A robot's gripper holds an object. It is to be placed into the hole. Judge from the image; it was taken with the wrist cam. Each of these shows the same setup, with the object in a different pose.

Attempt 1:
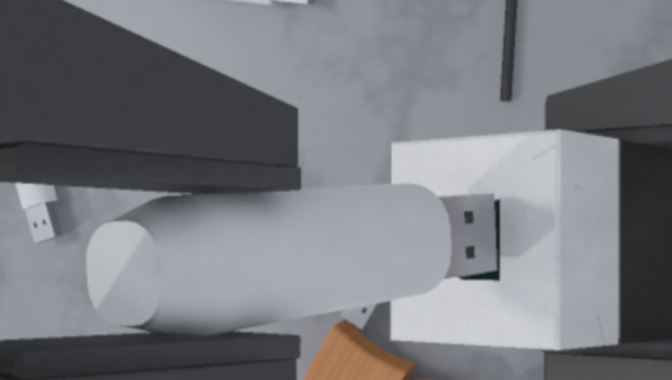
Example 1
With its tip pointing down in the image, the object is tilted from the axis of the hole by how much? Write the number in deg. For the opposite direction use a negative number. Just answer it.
-5

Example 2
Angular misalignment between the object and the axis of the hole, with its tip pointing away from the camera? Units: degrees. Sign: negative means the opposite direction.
5
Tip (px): [465, 232]
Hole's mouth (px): [468, 240]
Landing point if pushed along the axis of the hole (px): [478, 232]
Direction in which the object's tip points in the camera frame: [0.60, -0.07, 0.80]

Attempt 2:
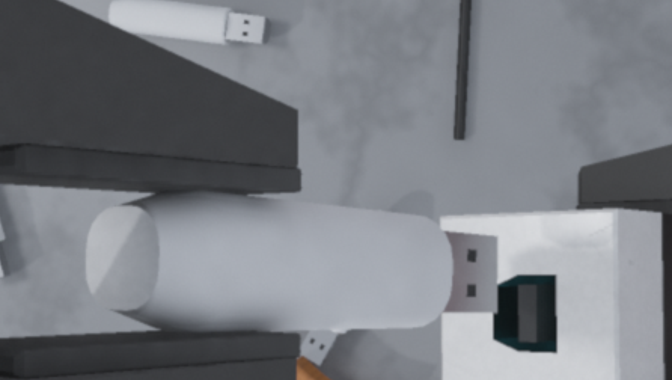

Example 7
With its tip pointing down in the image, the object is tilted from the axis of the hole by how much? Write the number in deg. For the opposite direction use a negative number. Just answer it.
1

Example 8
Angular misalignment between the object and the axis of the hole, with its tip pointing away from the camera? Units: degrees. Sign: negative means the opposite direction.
0
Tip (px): [468, 274]
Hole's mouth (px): [524, 313]
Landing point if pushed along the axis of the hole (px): [510, 273]
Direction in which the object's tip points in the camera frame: [0.61, 0.04, 0.79]

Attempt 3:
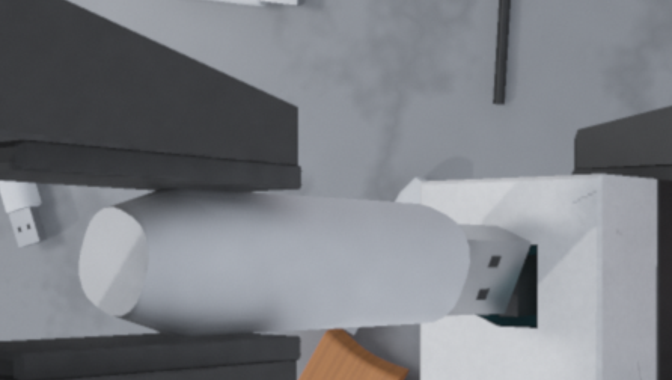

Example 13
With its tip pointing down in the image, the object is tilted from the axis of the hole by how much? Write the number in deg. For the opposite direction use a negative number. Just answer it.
1

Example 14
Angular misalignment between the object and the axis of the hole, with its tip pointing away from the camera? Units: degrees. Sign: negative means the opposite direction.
-1
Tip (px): [491, 263]
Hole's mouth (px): [504, 285]
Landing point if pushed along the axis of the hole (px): [495, 263]
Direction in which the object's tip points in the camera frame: [0.67, 0.01, 0.75]

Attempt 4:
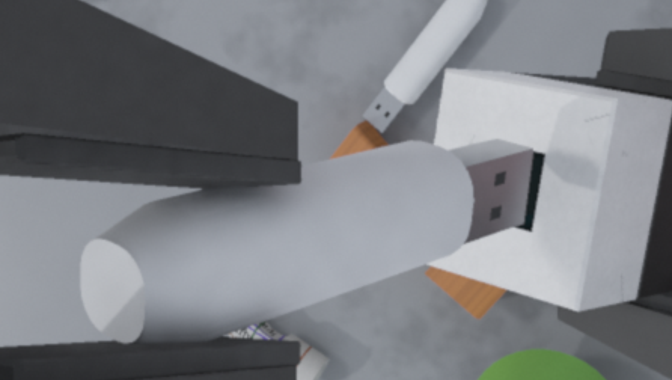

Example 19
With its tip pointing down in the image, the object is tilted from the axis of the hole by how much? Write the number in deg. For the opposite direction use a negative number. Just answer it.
-8

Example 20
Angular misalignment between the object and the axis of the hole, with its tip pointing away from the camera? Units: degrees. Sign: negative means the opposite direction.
-2
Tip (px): [500, 177]
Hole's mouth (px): [507, 185]
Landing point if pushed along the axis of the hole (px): [533, 175]
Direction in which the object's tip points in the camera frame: [0.68, -0.21, 0.70]
